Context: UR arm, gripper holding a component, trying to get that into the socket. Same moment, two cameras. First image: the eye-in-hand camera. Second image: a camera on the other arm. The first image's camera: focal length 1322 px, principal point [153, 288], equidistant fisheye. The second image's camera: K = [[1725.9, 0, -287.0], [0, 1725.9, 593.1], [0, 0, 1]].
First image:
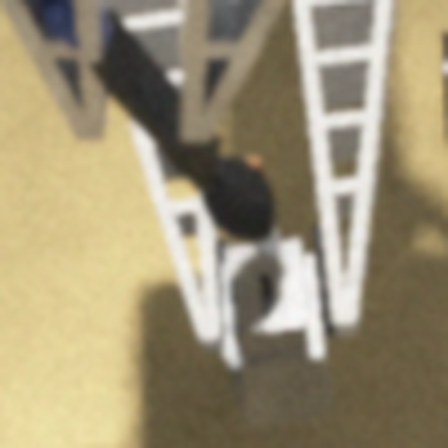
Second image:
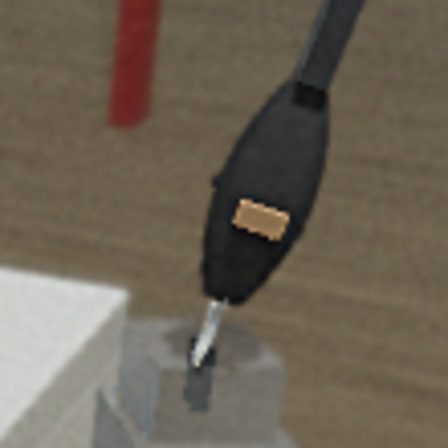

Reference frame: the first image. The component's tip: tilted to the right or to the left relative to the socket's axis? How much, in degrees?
17 deg right
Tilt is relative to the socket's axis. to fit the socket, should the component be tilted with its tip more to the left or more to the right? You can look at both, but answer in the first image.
left
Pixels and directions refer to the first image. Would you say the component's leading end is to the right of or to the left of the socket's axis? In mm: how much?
2.8 mm right
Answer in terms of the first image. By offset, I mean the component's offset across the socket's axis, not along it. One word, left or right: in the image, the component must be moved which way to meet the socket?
left
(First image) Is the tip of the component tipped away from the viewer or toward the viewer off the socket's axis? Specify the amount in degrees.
1 deg away
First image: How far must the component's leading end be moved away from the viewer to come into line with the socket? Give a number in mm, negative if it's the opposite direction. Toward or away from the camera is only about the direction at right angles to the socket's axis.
-5.9
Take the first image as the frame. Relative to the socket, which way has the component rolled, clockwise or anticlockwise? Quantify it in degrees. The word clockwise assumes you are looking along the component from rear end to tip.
Unclear from this view: probably between 29 deg clockwise and 11 deg anticlockwise. I'd look again from closer, or from another side.
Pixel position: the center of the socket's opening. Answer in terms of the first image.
[265, 286]
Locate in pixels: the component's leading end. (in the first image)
[278, 246]
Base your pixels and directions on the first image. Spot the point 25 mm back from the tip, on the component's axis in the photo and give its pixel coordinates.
[203, 159]
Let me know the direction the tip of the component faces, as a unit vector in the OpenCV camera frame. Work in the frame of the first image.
[0.45, 0.42, 0.79]
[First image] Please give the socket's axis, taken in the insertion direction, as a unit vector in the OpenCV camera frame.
[0.18, 0.52, 0.84]
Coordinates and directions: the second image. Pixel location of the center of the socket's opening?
[202, 343]
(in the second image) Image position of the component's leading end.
[194, 362]
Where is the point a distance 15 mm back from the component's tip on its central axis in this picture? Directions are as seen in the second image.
[267, 186]
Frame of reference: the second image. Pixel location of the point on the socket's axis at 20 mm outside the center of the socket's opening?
[232, 106]
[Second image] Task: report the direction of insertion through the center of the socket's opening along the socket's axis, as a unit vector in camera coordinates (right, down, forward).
[0.00, 0.90, 0.43]
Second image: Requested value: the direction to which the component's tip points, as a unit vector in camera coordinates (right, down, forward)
[-0.28, 0.89, 0.37]
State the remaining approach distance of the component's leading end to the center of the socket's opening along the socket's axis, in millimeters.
0.3 mm
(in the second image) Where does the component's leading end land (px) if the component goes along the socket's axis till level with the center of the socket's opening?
[194, 365]
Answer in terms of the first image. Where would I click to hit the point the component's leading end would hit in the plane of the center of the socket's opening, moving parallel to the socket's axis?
[278, 247]
